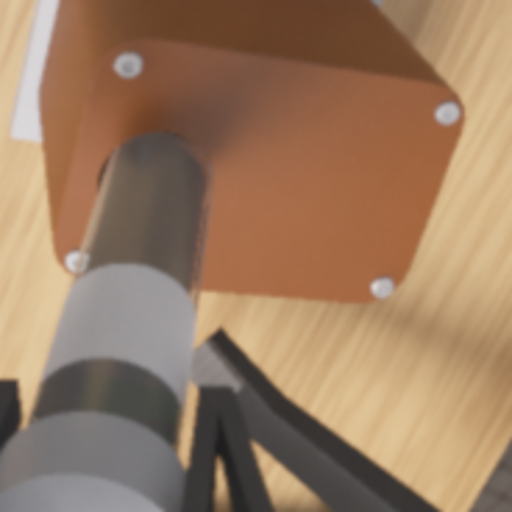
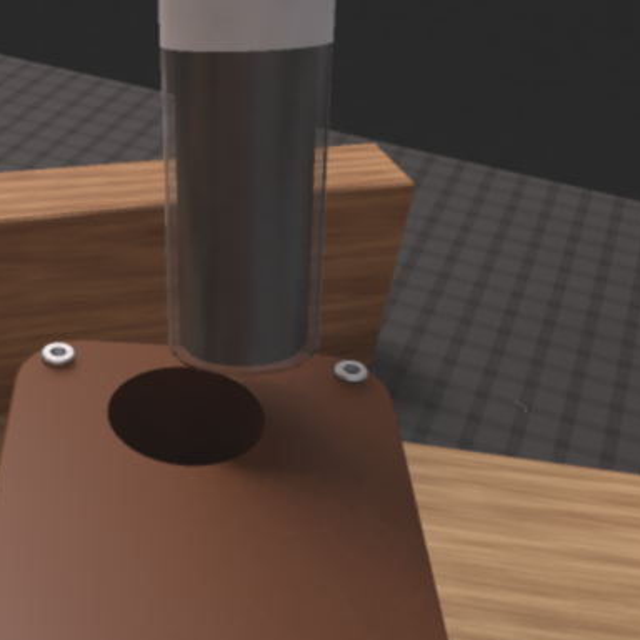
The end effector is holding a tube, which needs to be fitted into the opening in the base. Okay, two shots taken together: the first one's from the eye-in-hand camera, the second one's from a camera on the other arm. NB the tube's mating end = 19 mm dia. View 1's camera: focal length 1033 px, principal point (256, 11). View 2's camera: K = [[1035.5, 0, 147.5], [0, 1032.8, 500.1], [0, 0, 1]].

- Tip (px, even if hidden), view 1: (161, 176)
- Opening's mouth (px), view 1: (154, 182)
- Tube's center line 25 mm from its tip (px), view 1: (140, 267)
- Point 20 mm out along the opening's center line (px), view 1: (172, 245)
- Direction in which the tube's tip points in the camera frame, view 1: [0.04, -0.41, 0.91]
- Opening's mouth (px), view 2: (186, 413)
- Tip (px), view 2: (243, 351)
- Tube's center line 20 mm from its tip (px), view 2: (244, 192)
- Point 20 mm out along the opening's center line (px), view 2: (199, 282)
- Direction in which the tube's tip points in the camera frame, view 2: [0.03, 0.88, 0.47]
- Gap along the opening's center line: 9.2 mm
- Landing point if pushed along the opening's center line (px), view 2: (235, 408)
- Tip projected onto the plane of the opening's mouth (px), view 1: (153, 150)
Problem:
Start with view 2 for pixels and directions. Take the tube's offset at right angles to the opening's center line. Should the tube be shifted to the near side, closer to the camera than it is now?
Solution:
Yes
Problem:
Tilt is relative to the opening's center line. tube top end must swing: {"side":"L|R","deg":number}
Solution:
{"side":"R","deg":6.6}
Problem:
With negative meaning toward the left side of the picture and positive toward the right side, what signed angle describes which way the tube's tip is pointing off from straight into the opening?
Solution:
+6.6°
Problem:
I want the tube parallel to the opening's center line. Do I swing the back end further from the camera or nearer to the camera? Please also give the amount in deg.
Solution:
Nearer, 14.6°
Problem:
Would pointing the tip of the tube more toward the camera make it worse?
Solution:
Yes
